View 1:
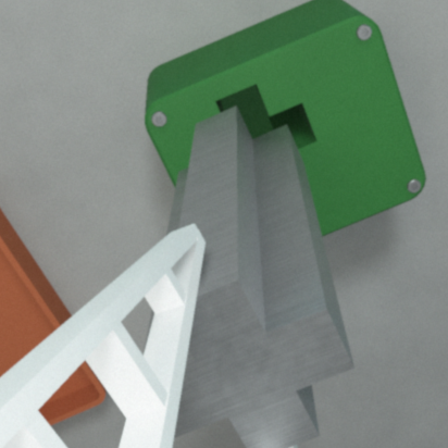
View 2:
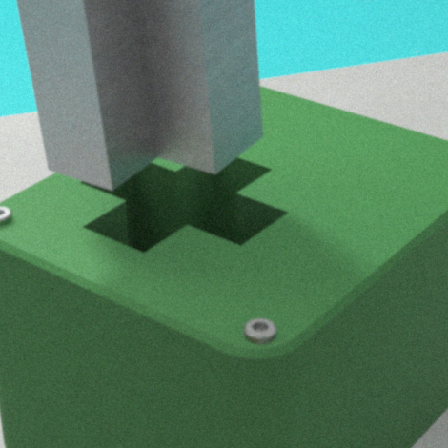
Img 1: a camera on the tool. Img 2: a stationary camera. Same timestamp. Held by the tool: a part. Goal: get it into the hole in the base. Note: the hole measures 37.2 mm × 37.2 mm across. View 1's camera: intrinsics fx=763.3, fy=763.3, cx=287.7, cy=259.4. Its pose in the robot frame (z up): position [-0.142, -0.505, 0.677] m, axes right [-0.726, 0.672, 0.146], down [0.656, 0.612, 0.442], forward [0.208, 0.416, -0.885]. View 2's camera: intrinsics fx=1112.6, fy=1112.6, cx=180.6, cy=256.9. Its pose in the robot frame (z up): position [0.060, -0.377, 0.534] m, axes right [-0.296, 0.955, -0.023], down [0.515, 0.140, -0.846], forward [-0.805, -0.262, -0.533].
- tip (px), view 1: [241, 167]
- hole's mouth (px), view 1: [257, 144]
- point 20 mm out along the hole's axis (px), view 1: [264, 164]
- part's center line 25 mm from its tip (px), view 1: [242, 196]
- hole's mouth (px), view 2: [181, 196]
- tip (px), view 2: [150, 130]
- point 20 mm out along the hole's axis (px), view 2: [178, 94]
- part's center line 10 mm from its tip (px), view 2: [143, 76]
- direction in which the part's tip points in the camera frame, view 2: [0.10, 0.82, 0.56]
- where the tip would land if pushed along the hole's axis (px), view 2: [153, 211]
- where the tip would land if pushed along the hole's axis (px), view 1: [237, 151]

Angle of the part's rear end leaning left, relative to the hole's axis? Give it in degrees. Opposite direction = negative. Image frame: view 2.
4

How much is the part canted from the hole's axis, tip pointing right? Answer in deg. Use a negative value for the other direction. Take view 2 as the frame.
4

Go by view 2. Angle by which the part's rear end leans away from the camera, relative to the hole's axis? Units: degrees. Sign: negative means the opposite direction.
-2

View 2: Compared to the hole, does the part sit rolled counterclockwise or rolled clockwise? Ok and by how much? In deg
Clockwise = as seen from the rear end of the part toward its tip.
2° counterclockwise

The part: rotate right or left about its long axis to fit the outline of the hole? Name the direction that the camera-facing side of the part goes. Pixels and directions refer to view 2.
left

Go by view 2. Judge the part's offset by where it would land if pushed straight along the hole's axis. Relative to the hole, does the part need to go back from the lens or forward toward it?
Back from the lens, 5 mm.

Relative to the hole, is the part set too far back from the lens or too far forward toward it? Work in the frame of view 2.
Too far forward toward the lens, 5 mm.

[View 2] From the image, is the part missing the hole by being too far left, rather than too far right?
Yes

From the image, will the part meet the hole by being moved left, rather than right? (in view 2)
No
